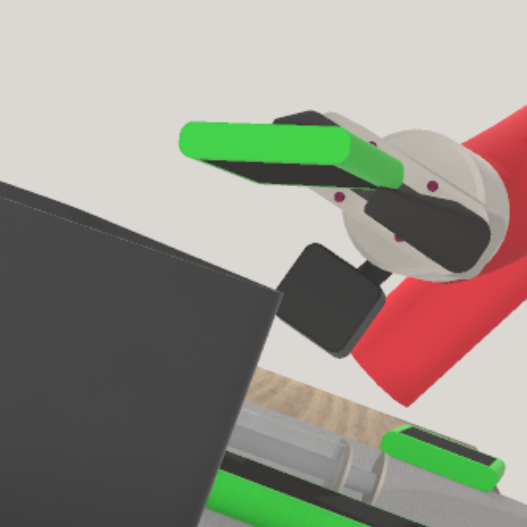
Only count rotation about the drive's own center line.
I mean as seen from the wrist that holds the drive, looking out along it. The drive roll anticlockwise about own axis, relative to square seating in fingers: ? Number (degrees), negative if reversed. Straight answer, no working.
-29
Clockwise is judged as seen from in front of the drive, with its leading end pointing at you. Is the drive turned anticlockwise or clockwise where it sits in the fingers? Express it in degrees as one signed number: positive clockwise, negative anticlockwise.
-29
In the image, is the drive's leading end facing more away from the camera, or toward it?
toward
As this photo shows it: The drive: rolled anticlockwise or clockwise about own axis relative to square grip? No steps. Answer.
anticlockwise
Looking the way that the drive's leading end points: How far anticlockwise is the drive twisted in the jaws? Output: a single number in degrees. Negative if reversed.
-29
